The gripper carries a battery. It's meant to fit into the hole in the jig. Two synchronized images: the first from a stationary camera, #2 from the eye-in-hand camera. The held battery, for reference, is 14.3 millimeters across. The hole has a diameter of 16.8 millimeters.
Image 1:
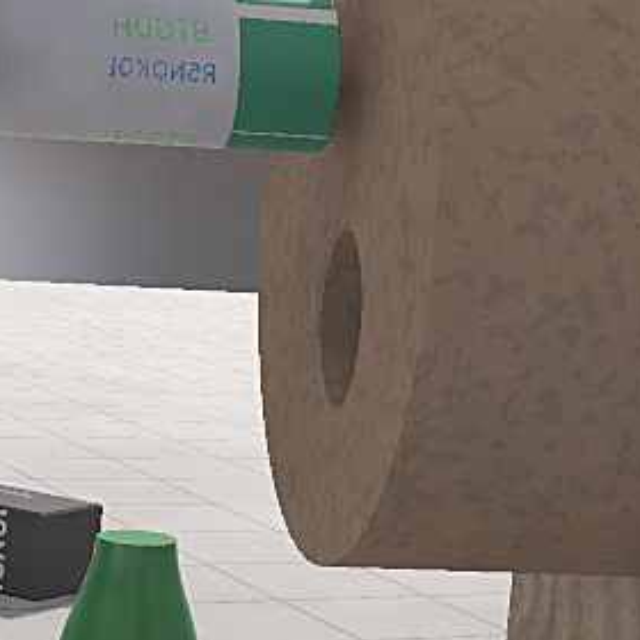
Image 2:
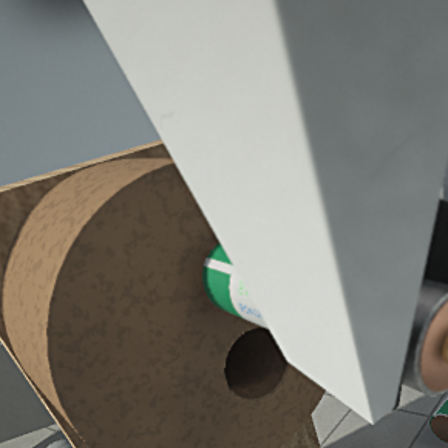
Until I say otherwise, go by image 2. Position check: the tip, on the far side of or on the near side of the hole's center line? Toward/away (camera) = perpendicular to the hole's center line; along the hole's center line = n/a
near side

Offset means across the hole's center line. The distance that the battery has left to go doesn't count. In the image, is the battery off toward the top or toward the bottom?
Top

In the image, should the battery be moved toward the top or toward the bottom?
Bottom

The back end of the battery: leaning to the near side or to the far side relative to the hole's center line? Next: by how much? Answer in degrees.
2 deg to the far side

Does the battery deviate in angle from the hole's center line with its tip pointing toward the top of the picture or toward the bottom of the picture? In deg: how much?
1 deg up

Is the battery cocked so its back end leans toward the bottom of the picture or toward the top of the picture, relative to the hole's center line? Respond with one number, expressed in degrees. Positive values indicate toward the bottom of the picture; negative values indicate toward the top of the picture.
+1
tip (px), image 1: (324,75)
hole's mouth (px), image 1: (337,319)
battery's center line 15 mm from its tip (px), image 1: (162,64)
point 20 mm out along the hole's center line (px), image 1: (125,304)
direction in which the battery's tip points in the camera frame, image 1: [0.95, 0.00, 0.31]
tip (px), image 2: (234,275)
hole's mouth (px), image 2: (259,364)
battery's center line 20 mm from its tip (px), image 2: (301,296)
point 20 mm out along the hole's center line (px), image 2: (317,392)
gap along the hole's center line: 3.1 mm
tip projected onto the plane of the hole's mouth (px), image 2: (226,272)
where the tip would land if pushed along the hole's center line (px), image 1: (356,79)
